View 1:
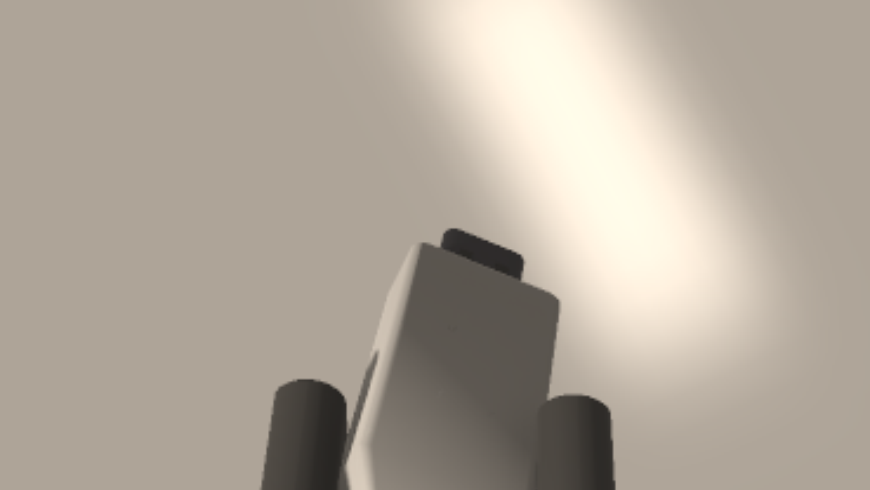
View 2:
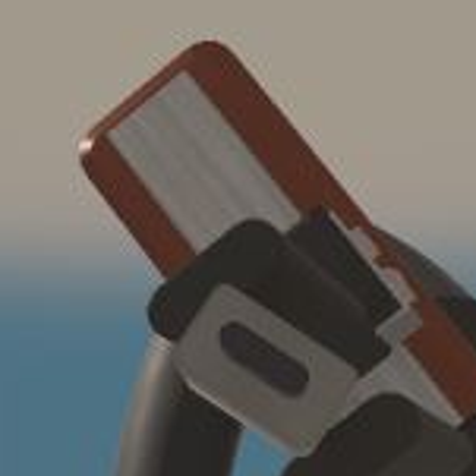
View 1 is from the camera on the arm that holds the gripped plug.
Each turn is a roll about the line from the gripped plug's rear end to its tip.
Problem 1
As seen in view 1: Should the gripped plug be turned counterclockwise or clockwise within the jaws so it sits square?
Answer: counterclockwise
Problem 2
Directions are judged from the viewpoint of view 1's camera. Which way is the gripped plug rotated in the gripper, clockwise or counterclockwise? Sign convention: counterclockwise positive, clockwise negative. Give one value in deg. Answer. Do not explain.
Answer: -19
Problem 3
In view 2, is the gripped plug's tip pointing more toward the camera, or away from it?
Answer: toward
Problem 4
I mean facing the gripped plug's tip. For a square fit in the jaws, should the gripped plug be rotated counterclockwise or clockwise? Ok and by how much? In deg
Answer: 19° clockwise
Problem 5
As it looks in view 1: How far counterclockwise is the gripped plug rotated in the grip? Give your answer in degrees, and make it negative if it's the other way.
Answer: -19
